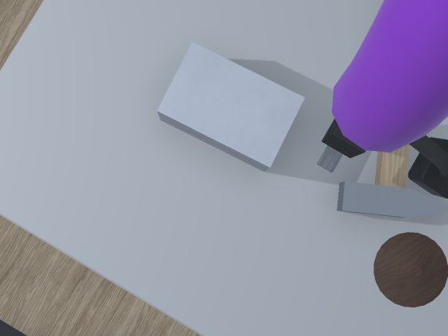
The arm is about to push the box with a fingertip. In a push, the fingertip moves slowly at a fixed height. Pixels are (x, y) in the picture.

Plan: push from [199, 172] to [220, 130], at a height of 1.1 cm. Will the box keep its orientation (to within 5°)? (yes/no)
yes
